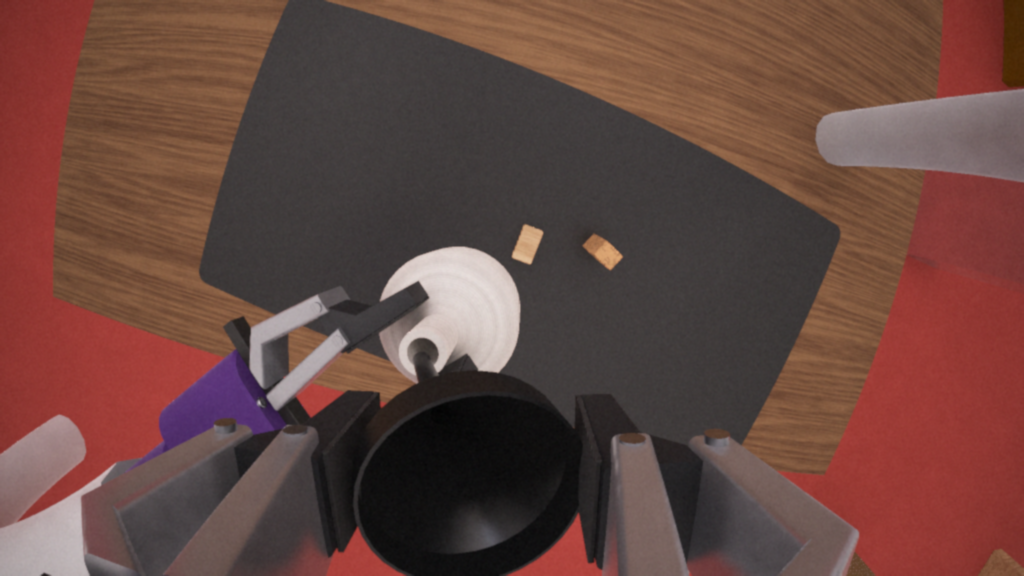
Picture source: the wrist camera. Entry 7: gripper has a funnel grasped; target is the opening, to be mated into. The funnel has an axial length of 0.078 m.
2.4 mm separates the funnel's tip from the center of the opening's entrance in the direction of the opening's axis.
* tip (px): (421, 360)
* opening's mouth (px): (422, 353)
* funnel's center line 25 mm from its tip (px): (432, 390)
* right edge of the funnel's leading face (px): (430, 359)
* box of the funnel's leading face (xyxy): [412, 351, 430, 368]
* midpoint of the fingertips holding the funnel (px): (477, 437)
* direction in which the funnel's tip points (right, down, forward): [-0.30, -0.22, 0.93]
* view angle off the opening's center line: 18 deg
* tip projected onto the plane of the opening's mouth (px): (422, 358)
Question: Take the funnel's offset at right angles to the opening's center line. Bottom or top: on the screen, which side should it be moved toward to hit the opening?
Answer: top
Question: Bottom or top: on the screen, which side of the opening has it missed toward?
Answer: bottom
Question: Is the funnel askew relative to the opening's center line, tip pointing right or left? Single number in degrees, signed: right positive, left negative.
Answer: -18
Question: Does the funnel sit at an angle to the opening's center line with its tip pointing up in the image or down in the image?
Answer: up
